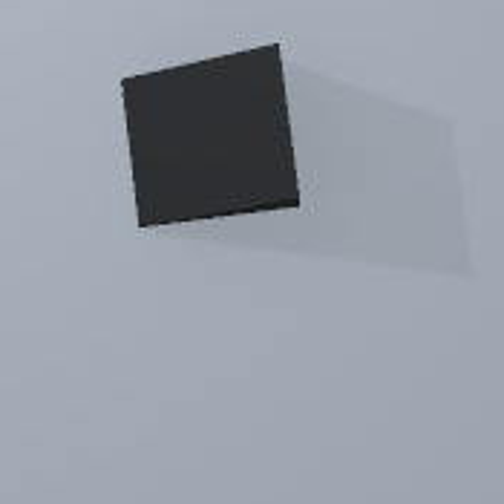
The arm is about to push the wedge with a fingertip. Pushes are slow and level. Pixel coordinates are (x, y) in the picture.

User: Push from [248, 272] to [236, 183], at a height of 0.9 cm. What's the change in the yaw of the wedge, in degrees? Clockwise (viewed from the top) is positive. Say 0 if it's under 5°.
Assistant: 0
